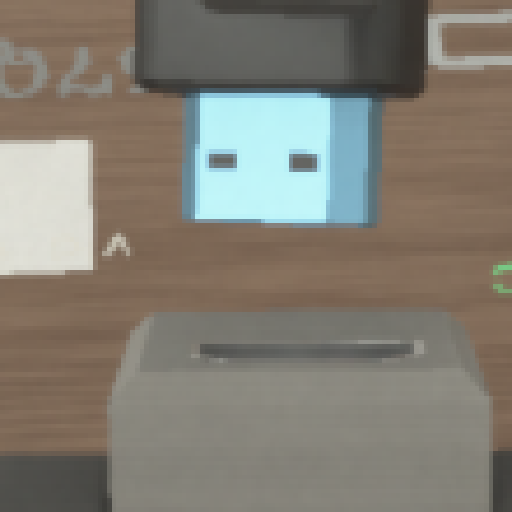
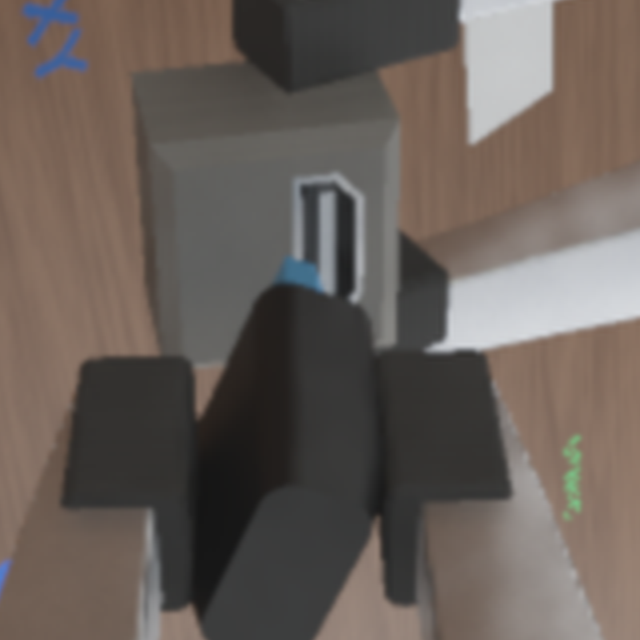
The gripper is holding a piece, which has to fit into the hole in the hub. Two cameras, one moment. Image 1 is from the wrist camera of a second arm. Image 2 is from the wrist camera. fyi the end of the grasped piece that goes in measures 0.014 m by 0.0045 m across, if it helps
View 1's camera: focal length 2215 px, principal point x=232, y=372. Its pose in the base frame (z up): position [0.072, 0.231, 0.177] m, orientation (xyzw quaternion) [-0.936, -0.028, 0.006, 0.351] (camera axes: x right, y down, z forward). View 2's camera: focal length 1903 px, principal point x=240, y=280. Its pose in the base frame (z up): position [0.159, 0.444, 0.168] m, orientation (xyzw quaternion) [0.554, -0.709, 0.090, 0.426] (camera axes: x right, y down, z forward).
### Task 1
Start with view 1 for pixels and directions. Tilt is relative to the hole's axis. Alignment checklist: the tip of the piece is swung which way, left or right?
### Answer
left
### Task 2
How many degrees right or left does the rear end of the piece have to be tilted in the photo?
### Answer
3° left.
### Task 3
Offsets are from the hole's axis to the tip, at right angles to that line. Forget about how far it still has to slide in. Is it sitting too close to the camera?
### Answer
No
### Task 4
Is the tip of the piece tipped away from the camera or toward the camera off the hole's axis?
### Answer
toward
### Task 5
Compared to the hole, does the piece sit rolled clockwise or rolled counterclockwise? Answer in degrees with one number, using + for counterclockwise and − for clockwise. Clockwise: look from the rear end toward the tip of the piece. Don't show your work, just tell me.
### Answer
-23
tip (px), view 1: x=273, y=223
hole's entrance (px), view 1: x=307, y=352
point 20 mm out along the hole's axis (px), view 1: x=304, y=57
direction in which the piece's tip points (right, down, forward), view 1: [-0.04, 1.00, 0.07]
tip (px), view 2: x=279, y=324
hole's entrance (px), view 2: x=329, y=249
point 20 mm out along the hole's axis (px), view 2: x=377, y=375
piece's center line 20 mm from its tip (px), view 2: x=282, y=458
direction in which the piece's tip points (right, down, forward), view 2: [0.01, -0.52, 0.86]
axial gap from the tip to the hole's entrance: 7.9 mm
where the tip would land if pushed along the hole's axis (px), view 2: x=264, y=277
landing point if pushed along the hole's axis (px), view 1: x=274, y=333
